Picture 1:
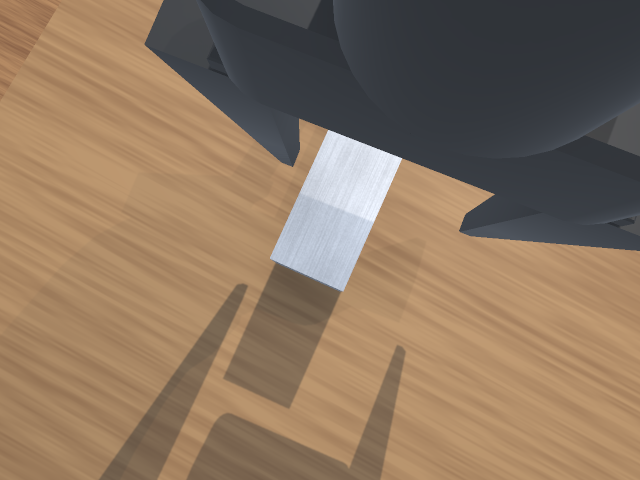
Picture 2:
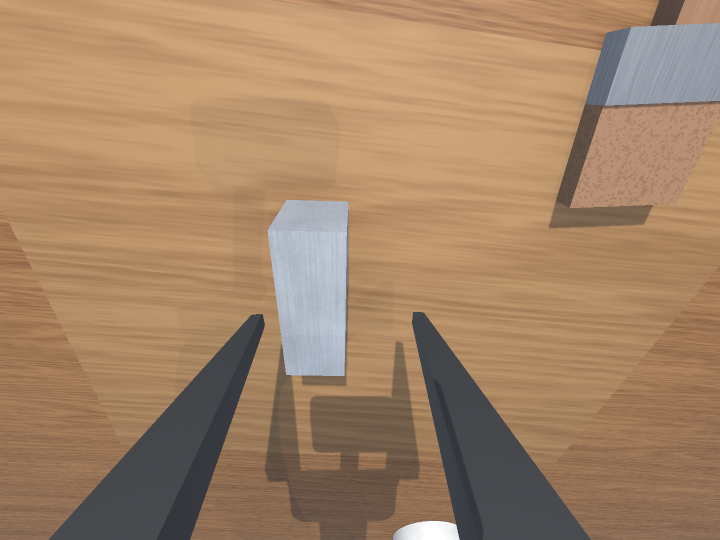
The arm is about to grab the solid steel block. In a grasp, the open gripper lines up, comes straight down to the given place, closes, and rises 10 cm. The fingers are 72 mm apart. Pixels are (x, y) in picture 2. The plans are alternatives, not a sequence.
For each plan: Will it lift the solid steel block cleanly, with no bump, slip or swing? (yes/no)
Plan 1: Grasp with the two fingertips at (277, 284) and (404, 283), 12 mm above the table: yes
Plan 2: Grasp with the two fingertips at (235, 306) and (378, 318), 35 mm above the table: yes
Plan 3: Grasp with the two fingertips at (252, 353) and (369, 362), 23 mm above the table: no
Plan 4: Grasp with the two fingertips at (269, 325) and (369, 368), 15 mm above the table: no
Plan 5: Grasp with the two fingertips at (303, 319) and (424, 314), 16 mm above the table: no
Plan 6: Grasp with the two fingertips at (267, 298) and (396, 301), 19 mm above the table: yes
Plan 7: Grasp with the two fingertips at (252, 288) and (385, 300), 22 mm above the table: yes
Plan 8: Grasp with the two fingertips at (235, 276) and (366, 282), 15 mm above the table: yes
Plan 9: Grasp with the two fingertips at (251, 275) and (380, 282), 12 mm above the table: yes
